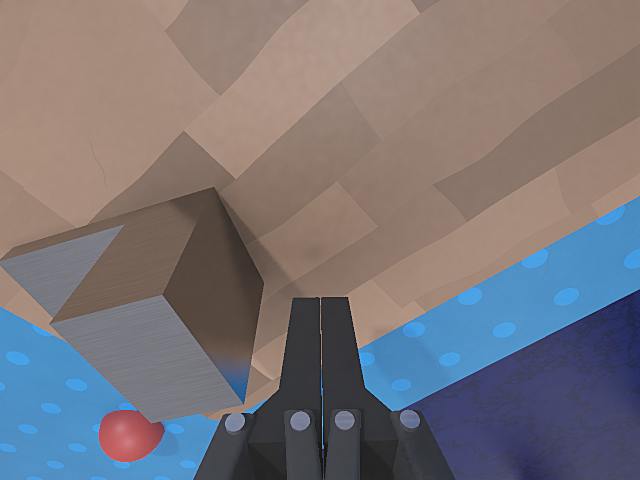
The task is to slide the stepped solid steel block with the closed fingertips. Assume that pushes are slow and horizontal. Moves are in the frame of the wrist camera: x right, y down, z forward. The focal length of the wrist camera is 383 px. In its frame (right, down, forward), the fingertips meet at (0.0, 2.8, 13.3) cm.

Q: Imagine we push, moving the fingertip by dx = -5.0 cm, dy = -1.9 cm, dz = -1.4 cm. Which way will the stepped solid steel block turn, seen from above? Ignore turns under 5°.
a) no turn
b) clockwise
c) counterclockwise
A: c

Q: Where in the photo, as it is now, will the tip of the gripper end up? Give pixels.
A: (161, 269)

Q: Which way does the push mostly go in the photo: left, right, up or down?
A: left

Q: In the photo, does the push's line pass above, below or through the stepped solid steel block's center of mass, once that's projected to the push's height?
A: Above it

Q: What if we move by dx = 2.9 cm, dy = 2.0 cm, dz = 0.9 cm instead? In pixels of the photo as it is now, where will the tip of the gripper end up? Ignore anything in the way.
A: (398, 370)

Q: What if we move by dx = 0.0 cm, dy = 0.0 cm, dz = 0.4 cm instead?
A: (319, 318)

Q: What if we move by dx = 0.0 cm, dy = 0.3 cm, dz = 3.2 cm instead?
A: (320, 312)

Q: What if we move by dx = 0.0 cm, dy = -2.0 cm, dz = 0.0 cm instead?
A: (320, 263)
